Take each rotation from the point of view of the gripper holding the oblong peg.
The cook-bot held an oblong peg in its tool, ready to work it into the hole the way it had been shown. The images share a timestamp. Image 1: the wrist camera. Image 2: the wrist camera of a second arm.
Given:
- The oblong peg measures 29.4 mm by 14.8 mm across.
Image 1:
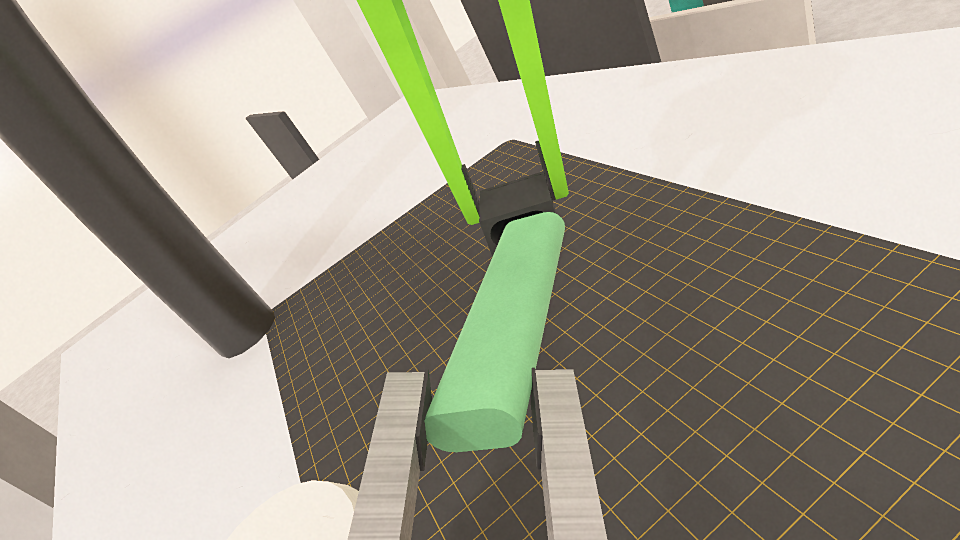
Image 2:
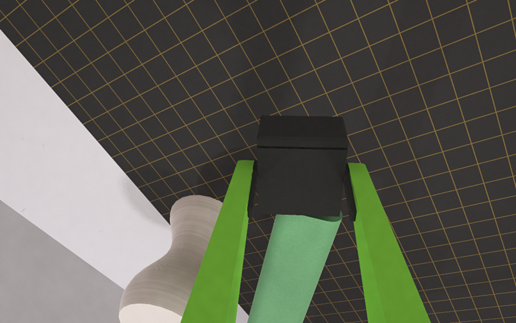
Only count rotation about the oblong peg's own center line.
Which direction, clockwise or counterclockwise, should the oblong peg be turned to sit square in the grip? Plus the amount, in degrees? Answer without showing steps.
clockwise, 20 degrees
